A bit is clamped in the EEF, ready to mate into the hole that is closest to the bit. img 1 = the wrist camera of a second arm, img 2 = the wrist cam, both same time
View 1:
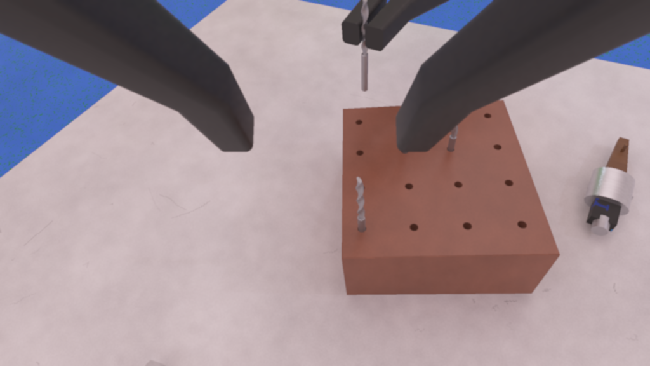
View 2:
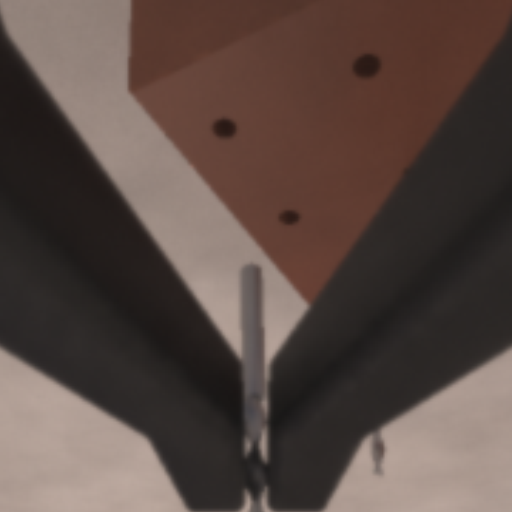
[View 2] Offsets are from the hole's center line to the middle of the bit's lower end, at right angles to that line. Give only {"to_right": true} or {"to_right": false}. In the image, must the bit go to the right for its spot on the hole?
{"to_right": false}
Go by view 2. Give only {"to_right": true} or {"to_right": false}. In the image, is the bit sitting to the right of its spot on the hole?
{"to_right": true}
